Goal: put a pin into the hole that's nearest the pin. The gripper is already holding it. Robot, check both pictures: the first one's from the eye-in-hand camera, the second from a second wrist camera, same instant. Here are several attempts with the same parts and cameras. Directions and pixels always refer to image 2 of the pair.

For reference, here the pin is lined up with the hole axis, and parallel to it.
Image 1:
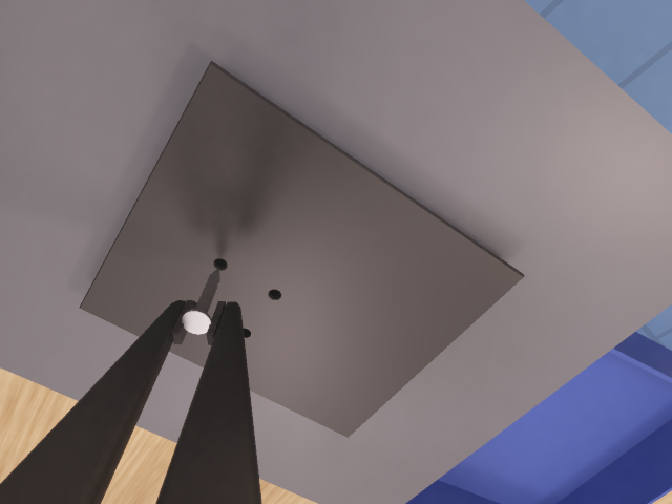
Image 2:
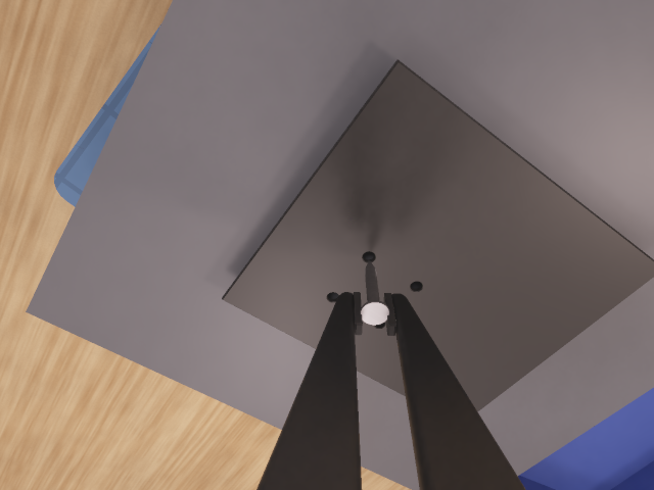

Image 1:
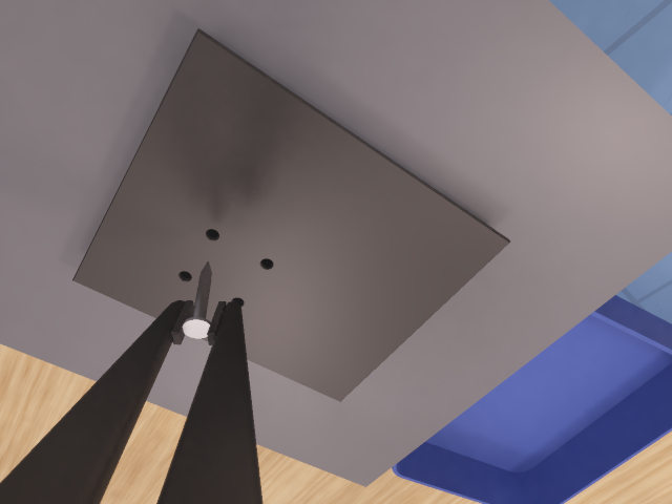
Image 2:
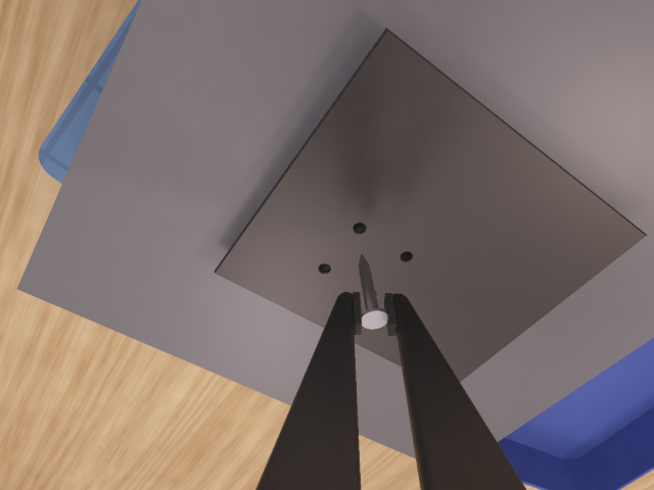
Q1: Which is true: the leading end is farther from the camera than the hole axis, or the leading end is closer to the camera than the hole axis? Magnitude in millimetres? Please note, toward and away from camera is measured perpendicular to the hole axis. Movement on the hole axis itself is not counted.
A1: 4 mm farther
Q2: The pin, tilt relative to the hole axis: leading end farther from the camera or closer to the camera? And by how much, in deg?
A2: 8° closer
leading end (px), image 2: [361, 254]
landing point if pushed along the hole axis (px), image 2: [359, 238]
